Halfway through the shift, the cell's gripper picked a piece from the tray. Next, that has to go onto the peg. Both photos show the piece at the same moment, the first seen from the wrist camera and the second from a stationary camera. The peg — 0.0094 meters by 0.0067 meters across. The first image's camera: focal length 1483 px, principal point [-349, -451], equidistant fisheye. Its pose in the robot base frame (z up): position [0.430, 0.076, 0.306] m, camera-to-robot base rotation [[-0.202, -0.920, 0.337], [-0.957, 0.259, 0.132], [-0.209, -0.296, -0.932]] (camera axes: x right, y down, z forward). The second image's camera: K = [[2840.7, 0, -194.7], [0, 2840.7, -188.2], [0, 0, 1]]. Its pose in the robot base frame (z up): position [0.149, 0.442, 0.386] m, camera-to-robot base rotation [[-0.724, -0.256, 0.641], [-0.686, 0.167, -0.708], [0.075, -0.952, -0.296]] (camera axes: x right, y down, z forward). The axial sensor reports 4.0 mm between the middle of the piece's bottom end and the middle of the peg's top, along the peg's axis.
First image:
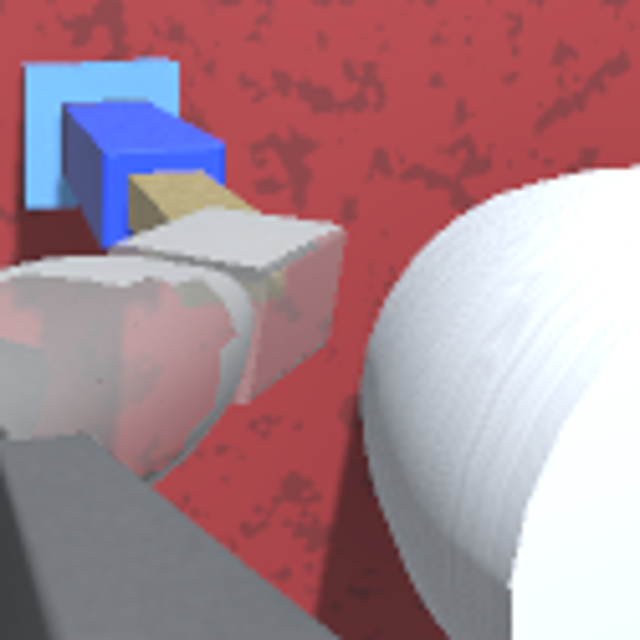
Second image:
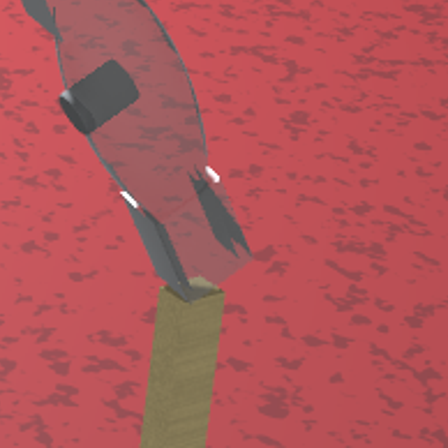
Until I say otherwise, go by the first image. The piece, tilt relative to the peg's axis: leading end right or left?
Right

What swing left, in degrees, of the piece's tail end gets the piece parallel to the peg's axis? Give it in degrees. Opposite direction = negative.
-31

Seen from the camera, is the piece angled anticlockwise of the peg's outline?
No

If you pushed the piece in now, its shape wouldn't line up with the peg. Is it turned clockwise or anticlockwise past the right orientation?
It's turned clockwise past it.
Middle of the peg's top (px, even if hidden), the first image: [235, 269]
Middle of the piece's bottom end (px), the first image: [266, 275]
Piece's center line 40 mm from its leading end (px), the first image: [63, 382]
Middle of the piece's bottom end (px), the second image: [204, 266]
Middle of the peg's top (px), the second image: [192, 289]
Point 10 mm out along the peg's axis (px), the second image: [199, 237]
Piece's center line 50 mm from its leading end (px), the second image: [118, 63]
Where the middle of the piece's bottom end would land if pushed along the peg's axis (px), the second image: [202, 286]
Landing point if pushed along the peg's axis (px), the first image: [258, 267]

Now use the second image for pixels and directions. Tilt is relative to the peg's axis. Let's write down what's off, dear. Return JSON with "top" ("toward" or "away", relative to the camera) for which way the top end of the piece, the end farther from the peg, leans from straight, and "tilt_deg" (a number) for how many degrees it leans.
{"top": "toward", "tilt_deg": 23}

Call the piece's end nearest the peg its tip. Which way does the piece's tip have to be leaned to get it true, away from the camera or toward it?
Toward
